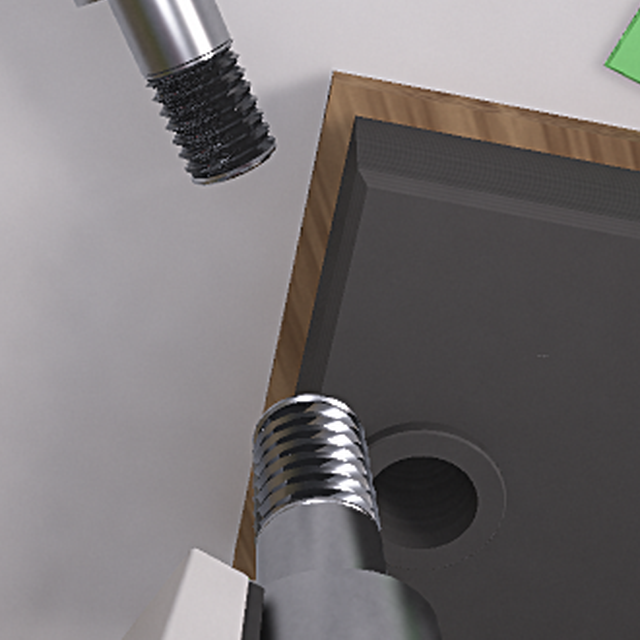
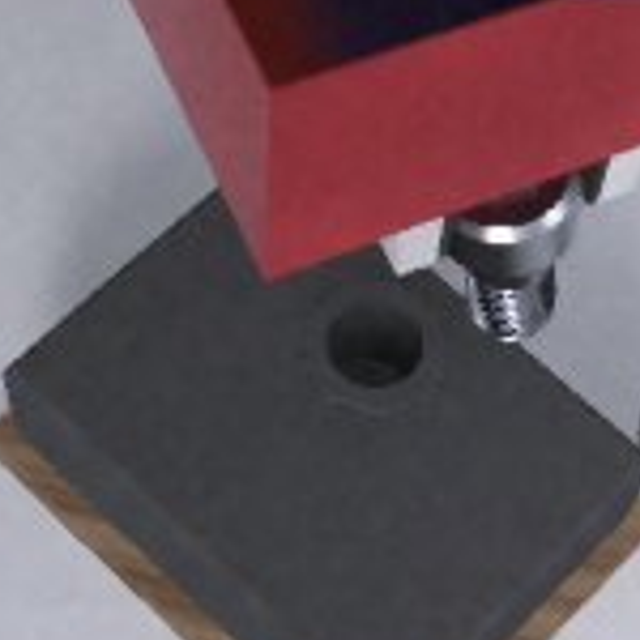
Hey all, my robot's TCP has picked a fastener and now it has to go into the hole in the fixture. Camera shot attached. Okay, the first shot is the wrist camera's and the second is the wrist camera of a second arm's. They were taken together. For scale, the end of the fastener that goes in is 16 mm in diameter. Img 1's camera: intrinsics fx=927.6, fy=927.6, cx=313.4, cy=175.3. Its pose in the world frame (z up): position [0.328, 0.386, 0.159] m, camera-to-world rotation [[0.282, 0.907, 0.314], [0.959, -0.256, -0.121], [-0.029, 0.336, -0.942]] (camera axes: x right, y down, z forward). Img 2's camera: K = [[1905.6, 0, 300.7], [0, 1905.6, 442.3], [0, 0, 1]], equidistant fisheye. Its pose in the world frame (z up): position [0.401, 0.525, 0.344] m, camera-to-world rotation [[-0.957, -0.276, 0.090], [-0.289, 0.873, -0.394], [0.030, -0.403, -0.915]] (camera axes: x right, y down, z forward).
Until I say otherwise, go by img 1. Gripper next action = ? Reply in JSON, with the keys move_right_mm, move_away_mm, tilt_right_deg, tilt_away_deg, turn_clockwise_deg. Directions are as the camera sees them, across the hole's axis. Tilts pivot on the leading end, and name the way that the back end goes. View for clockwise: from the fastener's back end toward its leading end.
{"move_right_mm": 16.3, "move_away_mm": 18.4, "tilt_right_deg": -5, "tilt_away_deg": -7, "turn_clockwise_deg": 0}

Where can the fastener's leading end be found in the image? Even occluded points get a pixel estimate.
(308, 434)

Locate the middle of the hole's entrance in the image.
(421, 503)

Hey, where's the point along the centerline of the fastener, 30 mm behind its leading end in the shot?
(325, 619)

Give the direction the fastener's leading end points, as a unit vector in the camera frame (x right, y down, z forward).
[-0.07, -0.45, 0.89]

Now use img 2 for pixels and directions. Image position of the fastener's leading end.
(511, 303)

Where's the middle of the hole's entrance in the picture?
(374, 344)

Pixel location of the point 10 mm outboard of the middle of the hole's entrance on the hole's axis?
(378, 318)

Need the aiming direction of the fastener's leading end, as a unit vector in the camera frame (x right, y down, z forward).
[0.13, 0.38, 0.91]

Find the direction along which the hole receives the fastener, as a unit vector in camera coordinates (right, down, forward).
[-0.03, 0.40, 0.91]

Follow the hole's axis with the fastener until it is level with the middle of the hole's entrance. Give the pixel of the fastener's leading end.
(506, 322)

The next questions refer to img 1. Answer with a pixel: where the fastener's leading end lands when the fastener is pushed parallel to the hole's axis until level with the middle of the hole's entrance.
(309, 404)

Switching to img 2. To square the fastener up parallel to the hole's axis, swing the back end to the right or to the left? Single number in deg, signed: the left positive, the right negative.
-9

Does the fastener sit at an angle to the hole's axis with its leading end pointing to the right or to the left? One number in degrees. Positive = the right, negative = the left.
9

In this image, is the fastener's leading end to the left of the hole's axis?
no

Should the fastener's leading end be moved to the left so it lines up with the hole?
yes
